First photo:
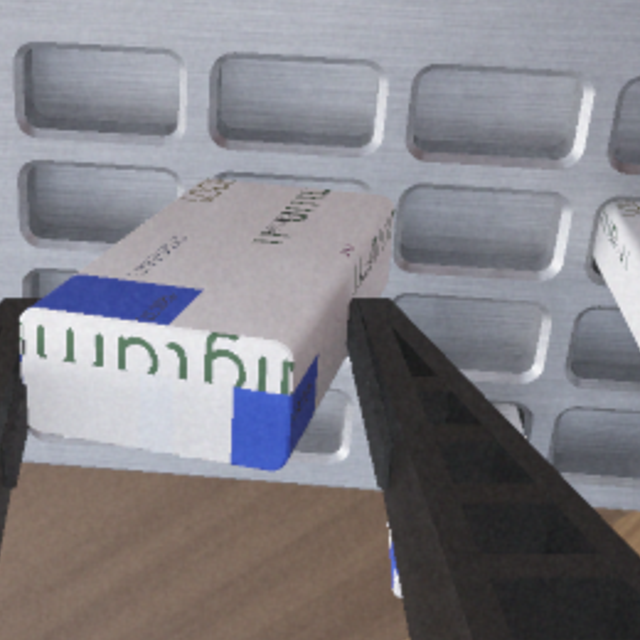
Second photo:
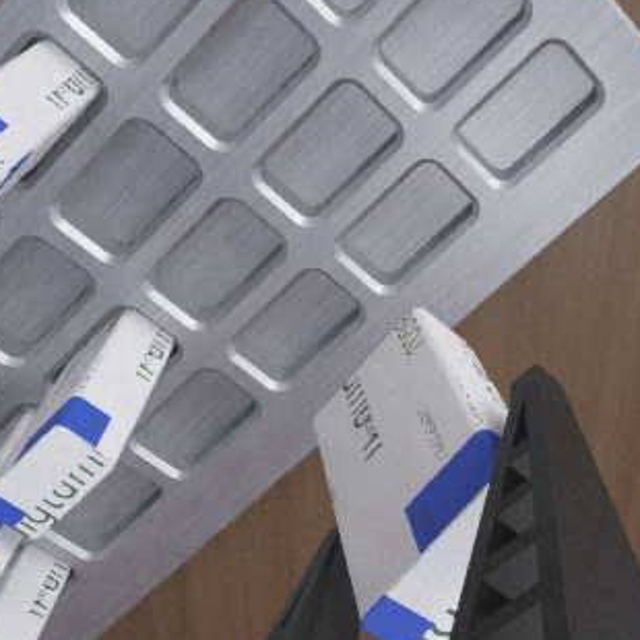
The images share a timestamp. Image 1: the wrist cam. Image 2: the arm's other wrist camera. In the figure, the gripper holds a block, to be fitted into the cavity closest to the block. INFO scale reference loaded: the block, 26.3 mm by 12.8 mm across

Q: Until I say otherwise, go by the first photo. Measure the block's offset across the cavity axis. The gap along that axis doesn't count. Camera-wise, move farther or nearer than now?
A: Farther

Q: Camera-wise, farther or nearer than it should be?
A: Nearer

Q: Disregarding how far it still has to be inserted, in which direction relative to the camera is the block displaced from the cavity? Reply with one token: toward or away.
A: toward

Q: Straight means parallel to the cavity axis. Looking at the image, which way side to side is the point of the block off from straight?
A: Right

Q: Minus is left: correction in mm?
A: -1 mm

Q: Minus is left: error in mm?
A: 1 mm

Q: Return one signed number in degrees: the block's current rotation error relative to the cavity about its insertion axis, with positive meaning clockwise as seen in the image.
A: -2

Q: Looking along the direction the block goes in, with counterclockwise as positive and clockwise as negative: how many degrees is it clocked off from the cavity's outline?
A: 2°

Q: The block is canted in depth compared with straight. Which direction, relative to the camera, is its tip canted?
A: Away from the camera

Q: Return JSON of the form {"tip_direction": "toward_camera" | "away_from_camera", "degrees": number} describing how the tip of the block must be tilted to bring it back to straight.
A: {"tip_direction": "toward_camera", "degrees": 5}
